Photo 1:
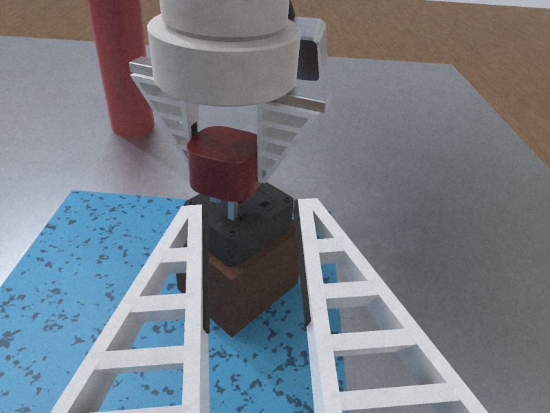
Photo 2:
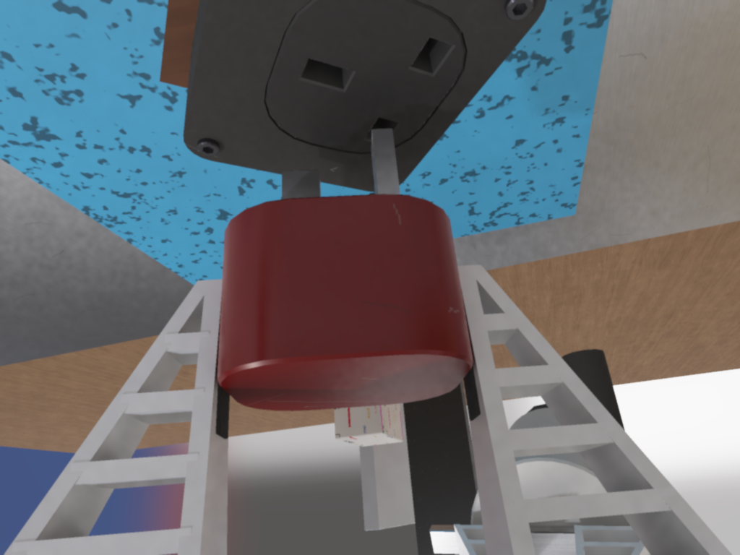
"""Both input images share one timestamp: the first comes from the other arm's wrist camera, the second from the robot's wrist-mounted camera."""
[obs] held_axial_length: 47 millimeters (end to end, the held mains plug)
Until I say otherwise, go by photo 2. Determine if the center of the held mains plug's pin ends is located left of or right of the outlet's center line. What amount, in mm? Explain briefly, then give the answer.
Tip at (335, 172), outlet at (362, 85)
Gap along the axis ≈ 9.1 mm
Pushed straight in, it lands at (333, 139)
Its miss has a component of 32.3 px left
Scale that way ≈ 4.7 px/mm
Offset = 32.3 / 4.7 = 6.9 mm
Answer: left, 6.9 mm
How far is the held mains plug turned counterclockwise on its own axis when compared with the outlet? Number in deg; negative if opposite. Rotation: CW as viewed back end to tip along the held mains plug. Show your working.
Across its tip, its midline runs from (282, 175) to (388, 170)
Matched to the outlet, that would run from (284, 162) to (382, 182)
So it's rolled about 23° counterclockwise
Answer: 23
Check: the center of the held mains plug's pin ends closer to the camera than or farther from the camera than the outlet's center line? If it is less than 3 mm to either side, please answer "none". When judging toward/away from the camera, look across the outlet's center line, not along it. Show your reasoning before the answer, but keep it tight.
Photo 2: tip at (335, 172), outlet at (362, 85)
Photo 1: tip at (226, 204), outlet at (244, 204)
Let g be the gap along the axis, d the offset away from photo 2's camera, and s the offset to the right in photo 2
s ≈ -6.9 mm
In photo 2 it looks 17.2 mm out along the axis: 0.71 g + 0.71 d + 0.03 s = 17.2
In photo 1 it looks -0.3 mm out along the axis: 0.79 g - 0.58 d - 0.21 s = -0.3
Solving: g = 9.1 mm, d = 15.4 mm
Answer: farther
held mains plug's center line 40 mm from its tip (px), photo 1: (226, 153)
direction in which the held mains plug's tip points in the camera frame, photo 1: [-0.06, 0.79, 0.62]
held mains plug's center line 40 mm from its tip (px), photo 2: (345, 348)
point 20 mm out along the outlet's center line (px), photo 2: (370, 168)
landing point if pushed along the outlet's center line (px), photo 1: (226, 214)
